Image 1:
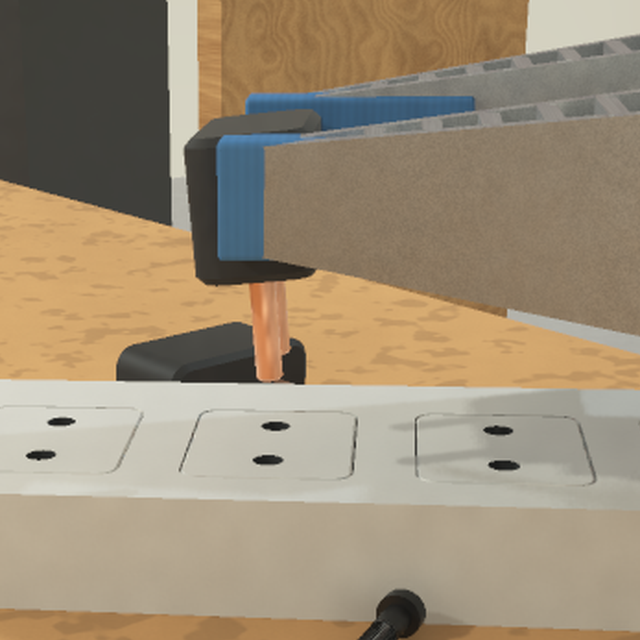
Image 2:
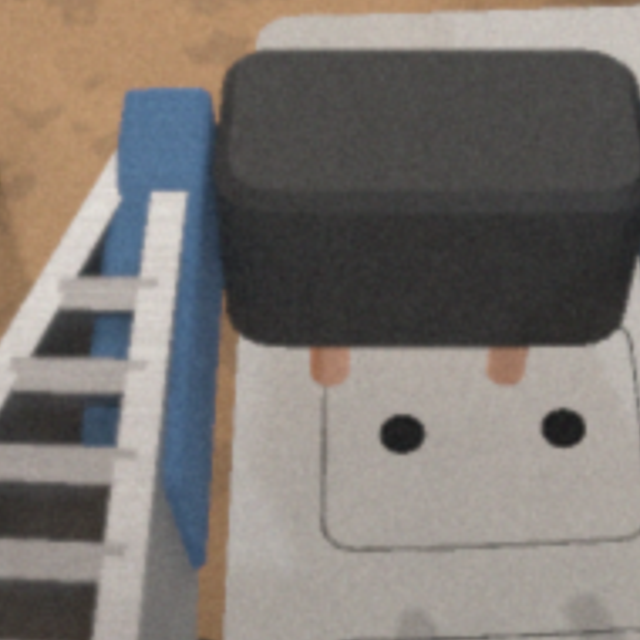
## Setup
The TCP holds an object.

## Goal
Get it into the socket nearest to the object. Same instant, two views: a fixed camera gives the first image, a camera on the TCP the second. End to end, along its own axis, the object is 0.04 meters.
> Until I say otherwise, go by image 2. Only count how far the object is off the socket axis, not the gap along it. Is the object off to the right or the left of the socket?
It's off to the left.

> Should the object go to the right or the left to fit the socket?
It should go to the right.

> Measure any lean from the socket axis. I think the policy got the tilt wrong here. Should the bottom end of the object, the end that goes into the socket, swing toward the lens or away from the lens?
away

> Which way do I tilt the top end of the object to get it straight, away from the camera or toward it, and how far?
Toward the camera, 5 degrees

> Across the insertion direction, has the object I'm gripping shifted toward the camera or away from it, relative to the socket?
It has shifted toward the camera.

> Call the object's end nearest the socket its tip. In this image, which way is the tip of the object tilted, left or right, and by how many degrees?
Left, 2 degrees

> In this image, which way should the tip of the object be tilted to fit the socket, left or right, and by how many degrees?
Right, 2 degrees
